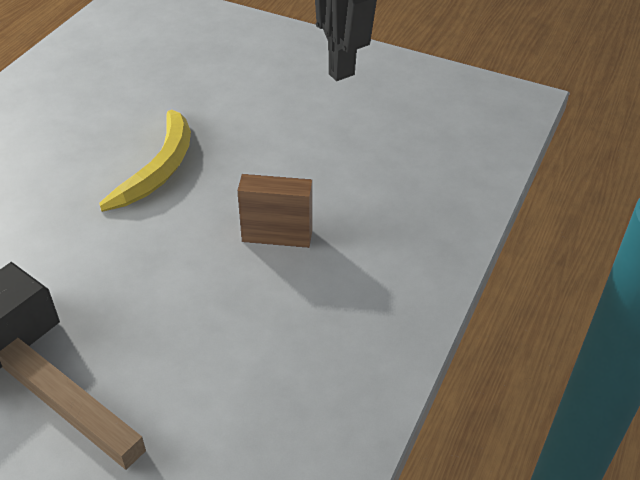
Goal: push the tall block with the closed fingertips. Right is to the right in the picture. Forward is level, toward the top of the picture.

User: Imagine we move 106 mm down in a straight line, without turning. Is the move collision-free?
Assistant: Yes
